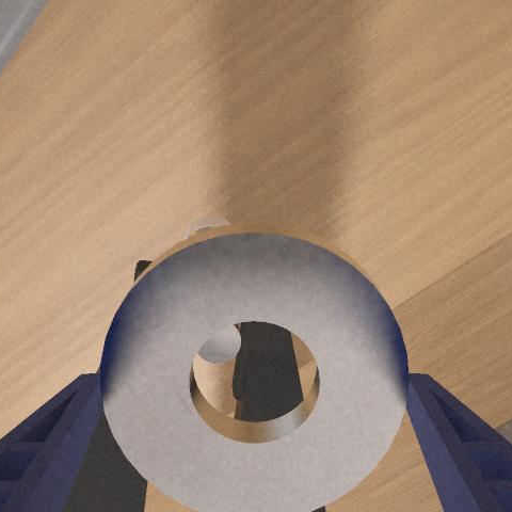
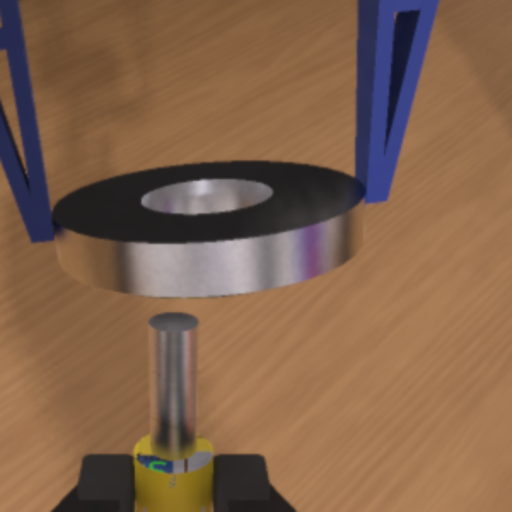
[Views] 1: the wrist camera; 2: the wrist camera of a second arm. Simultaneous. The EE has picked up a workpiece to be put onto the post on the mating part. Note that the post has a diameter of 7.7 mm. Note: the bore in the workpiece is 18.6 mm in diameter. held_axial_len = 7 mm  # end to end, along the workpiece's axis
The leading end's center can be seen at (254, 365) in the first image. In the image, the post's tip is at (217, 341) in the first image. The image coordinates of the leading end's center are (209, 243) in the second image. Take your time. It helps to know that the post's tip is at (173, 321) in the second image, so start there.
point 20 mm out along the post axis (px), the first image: (221, 393)
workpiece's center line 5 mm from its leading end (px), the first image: (254, 378)
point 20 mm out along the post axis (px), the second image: (173, 188)
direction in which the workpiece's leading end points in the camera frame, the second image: [0.08, 0.87, 0.49]
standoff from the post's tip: 11.8 mm
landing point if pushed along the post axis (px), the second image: (207, 318)
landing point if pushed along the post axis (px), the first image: (249, 337)
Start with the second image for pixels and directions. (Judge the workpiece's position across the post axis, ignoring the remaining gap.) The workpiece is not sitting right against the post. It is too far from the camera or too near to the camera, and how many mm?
Too far from the camera, by 1.5 mm.
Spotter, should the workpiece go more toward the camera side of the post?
Yes
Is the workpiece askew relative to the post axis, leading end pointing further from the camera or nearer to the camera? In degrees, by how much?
0 degrees
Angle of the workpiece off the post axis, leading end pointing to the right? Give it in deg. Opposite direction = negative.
4
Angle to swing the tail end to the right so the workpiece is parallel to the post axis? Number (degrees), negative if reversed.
4
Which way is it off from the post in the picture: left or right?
Right
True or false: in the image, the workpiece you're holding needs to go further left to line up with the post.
True
